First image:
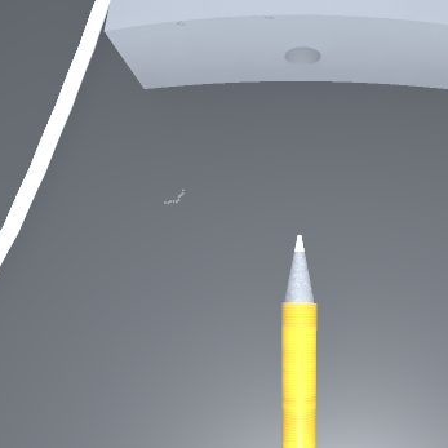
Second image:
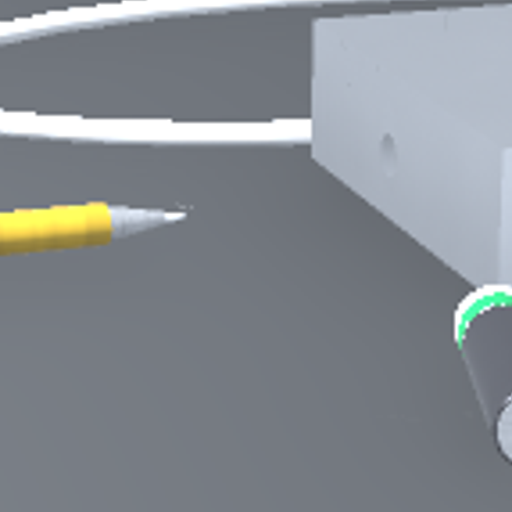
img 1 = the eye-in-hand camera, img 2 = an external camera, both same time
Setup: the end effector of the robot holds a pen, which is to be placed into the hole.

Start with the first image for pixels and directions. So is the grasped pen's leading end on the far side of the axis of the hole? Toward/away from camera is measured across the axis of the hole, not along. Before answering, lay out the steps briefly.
The first image: leading end at (299, 235), hole at (302, 56)
The second image: leading end at (183, 216), hole at (388, 155)
Let g be the gap along the axis, d the offset away from the first image's camera, and s the offset to the right in the first image
s ≈ -0.7 mm
In the first image it looks 39.7 mm out along the axis: 0.85 g + 0.53 d = 39.7
In the second image it looks 7.7 mm across the axis (down is positive): 0.95 d + 0.31 s = 7.7
Solving: g = 41.5 mm, d = 8.3 mm
=> yes
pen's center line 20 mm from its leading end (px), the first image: (299, 323)
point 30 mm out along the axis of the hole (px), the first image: (302, 175)
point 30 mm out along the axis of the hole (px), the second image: (243, 169)
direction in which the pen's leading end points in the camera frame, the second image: [0.91, -0.07, 0.40]
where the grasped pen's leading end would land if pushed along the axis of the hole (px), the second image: (386, 195)
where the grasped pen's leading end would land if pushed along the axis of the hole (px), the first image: (299, 73)
